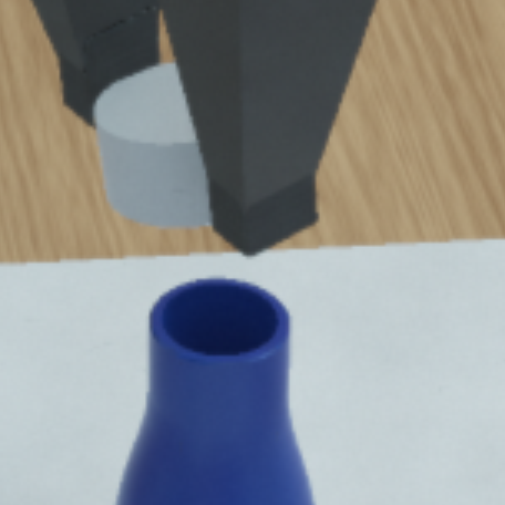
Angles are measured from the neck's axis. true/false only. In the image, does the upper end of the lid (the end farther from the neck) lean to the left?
true
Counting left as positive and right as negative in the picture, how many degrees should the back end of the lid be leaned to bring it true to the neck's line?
-8°
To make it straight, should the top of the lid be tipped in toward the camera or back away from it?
It should be tipped 8 degrees in toward the camera.
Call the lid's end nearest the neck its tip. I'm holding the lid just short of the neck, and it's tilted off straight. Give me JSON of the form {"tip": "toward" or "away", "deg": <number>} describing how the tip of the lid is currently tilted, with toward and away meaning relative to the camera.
{"tip": "toward", "deg": 8}
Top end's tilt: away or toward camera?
away
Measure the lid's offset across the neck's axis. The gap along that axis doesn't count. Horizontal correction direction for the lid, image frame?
right
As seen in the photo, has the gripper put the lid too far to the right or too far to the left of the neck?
It has put it too far to the left.
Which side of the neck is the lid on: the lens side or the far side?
the far side
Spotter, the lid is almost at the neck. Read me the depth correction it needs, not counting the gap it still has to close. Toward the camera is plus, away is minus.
+3.8 mm
